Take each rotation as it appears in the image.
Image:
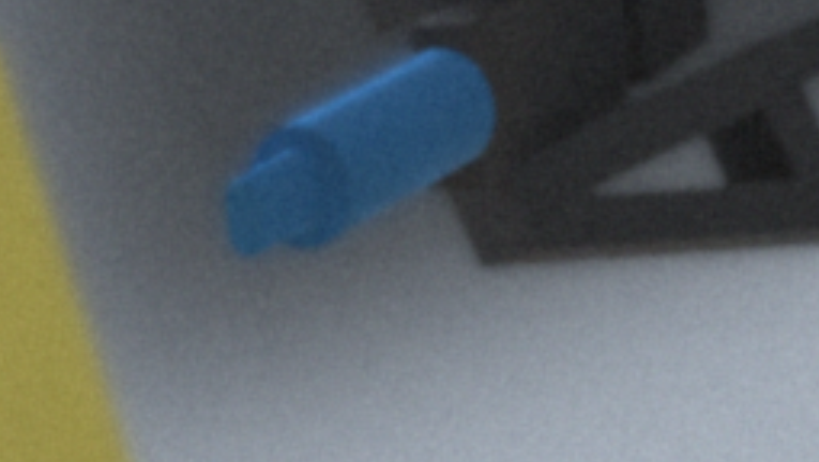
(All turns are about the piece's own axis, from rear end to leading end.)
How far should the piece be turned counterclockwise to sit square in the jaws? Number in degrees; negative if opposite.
20.6

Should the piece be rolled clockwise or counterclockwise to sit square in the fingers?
Counterclockwise
